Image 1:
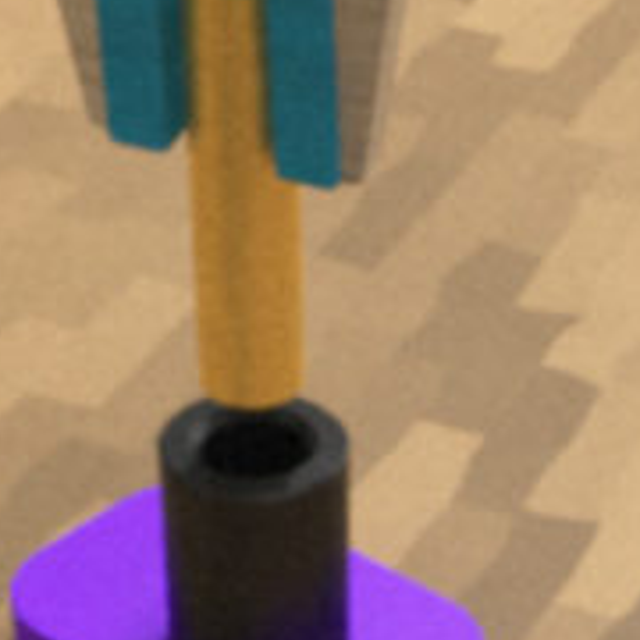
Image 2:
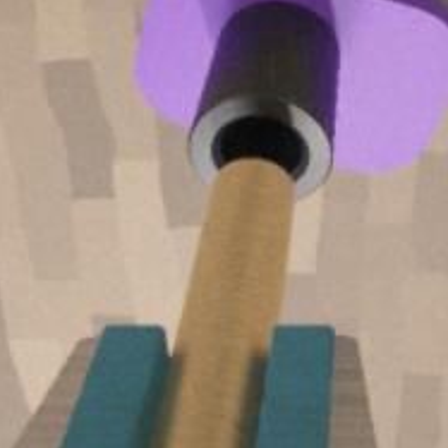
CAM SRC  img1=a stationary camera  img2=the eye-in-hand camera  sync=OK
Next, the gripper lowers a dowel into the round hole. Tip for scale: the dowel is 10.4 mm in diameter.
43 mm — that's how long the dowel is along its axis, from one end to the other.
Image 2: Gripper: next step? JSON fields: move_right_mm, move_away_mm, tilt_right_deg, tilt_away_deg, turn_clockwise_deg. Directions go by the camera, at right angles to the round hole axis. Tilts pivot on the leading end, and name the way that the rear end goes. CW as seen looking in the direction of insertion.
{"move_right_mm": -0.1, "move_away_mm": -0.1, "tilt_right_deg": 0, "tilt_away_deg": 0, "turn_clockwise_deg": 0}
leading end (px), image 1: (252, 382)
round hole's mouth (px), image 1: (253, 441)
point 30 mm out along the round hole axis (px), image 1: (245, 166)
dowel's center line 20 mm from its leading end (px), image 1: (245, 198)
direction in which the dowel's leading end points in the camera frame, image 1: [-0.05, 0.72, 0.69]
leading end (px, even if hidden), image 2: (254, 188)
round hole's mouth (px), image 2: (260, 154)
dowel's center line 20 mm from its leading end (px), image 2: (232, 314)
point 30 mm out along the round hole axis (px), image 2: (226, 339)
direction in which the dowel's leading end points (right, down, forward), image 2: [0.00, -0.53, 0.85]
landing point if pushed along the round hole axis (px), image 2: (260, 154)
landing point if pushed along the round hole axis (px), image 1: (253, 440)
